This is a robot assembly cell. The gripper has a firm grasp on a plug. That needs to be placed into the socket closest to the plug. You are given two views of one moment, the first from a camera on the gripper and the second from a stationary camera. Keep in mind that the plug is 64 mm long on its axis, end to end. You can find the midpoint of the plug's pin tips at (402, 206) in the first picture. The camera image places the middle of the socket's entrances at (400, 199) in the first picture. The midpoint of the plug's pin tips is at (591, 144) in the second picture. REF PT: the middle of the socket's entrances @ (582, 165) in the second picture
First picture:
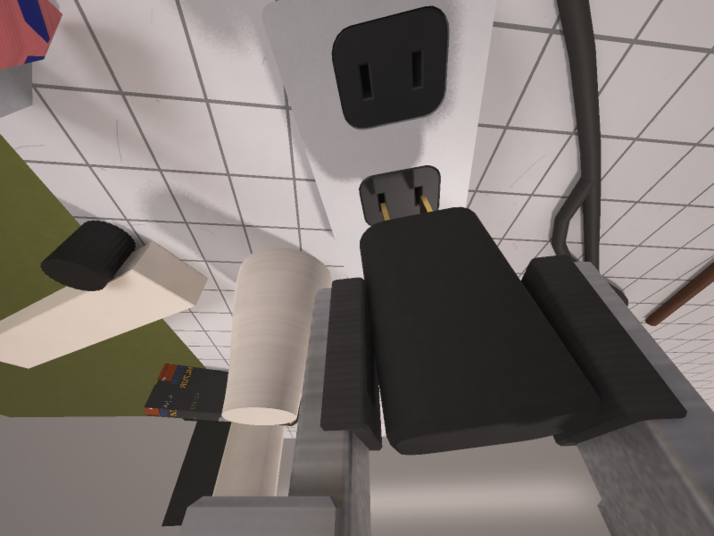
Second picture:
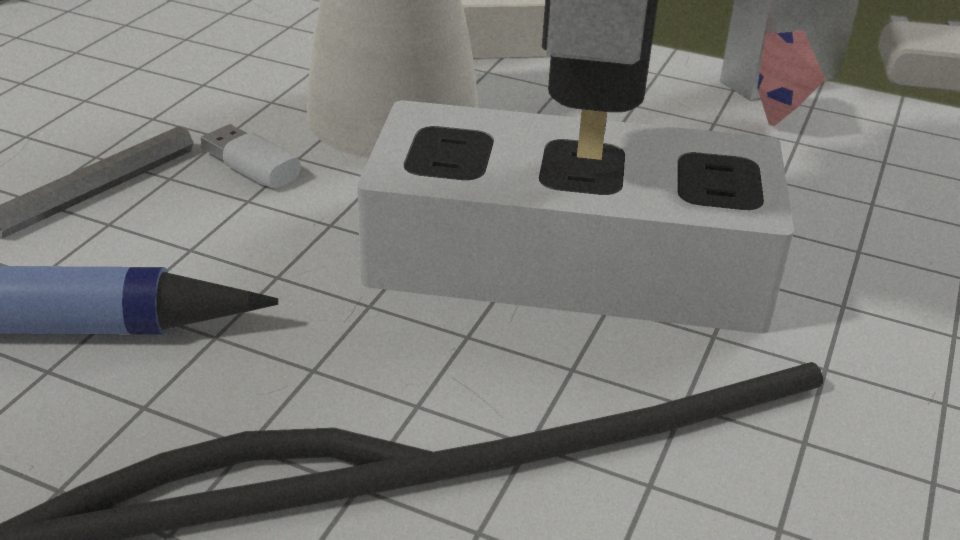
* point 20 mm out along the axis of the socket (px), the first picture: (409, 237)
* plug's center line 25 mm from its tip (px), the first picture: (422, 261)
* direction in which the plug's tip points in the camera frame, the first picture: [-0.09, -0.73, 0.68]
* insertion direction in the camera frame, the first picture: [-0.03, -0.74, 0.67]
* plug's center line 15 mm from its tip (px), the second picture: (596, 94)
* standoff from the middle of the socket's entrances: 7 mm
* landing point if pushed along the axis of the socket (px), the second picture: (588, 166)
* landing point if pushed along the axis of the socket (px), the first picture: (399, 195)

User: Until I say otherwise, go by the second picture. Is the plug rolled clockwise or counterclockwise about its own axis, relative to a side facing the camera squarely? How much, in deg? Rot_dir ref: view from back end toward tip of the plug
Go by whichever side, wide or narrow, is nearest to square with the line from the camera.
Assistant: 1.3° clockwise

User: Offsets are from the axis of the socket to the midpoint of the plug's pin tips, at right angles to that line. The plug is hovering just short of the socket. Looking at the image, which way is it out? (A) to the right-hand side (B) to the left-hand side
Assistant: A

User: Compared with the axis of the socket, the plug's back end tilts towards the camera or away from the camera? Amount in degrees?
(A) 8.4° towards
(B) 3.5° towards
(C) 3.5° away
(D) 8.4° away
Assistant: B

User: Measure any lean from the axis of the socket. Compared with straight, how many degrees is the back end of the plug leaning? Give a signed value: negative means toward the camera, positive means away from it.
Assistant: -3.5°

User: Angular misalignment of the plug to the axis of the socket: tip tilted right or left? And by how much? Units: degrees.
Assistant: 0.0°

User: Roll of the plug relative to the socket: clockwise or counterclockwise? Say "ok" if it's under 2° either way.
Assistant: ok

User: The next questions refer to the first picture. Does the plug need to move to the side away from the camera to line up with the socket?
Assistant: Yes

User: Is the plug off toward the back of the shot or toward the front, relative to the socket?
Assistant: Toward the front
